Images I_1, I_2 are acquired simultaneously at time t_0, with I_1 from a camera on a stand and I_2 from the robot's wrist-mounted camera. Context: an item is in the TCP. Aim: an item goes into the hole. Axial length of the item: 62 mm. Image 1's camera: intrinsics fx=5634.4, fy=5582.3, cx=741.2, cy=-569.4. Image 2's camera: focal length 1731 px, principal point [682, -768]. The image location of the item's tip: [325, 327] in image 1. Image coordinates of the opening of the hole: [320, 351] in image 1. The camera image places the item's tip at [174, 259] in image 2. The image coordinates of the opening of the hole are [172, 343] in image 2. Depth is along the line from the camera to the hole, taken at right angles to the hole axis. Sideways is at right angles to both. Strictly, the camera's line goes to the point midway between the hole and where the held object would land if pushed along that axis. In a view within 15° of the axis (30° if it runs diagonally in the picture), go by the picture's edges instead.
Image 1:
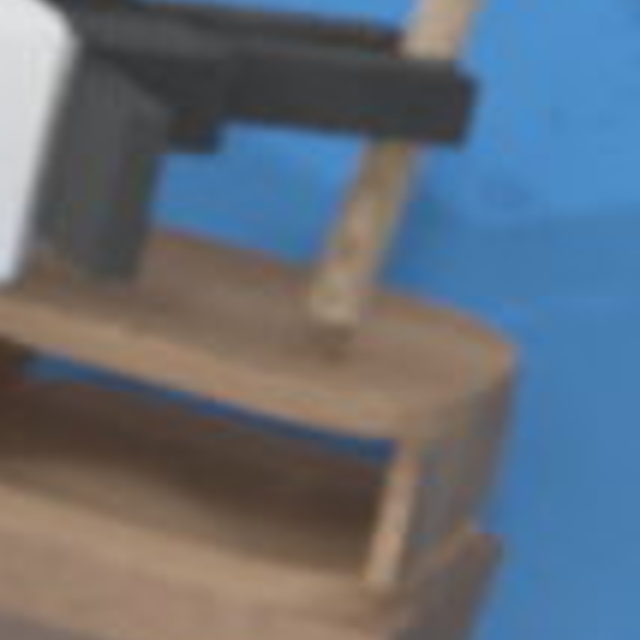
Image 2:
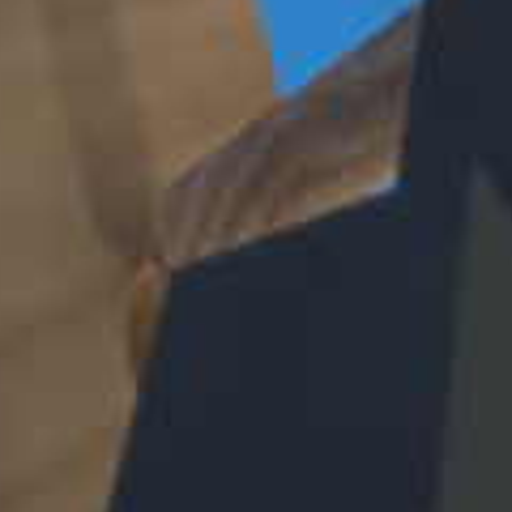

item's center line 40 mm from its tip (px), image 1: [442, 22]
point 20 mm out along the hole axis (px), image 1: [357, 194]
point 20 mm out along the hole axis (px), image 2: [480, 231]
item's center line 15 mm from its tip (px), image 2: [386, 103]
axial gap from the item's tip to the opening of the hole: 1.9 mm
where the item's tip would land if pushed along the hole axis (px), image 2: [146, 269]
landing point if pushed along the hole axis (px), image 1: [321, 342]
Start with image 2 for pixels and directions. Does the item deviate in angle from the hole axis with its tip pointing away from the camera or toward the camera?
toward
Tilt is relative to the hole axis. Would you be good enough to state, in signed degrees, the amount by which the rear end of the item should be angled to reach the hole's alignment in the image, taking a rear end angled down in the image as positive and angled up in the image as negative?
+15°
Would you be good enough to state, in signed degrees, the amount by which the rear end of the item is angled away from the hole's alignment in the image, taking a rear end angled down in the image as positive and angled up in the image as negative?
-15°
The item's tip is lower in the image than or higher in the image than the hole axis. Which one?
higher
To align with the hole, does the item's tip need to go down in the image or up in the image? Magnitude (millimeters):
down, 4.1 mm
